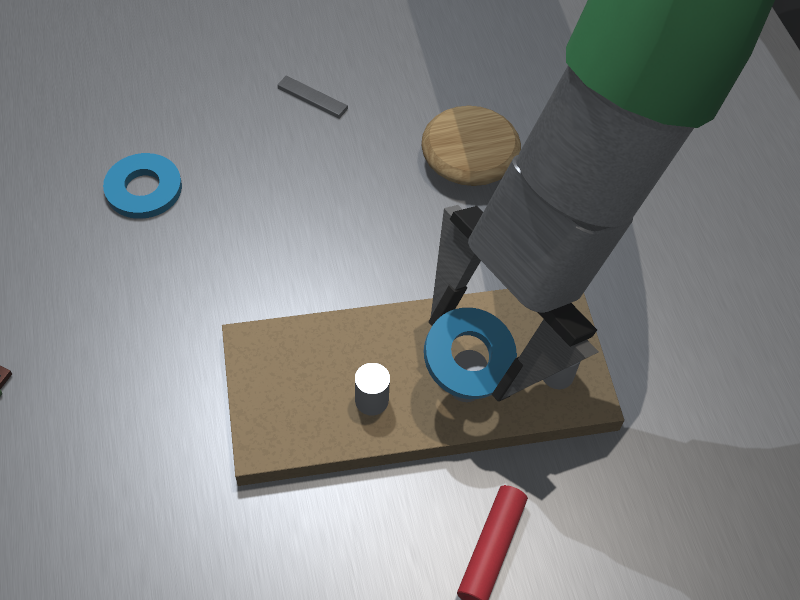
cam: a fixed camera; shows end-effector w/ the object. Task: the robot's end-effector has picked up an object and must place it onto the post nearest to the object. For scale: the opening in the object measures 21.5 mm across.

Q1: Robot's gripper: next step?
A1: Tilt the object's upper end 10.0 degrees to the left and 8.7 degrees further from the camera, pivoting on its lower end. Shift the object 2 mm to the right. Then guide it straight on.
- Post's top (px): (470,365)
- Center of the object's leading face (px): (468,354)
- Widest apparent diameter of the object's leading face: 92 px
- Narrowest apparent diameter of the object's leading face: 84 px
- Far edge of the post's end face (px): (473,350)
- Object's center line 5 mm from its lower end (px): (471,351)
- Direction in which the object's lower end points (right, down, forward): [-0.17, 0.37, 0.91]
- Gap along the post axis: 12 mm
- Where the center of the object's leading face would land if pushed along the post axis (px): (466,366)
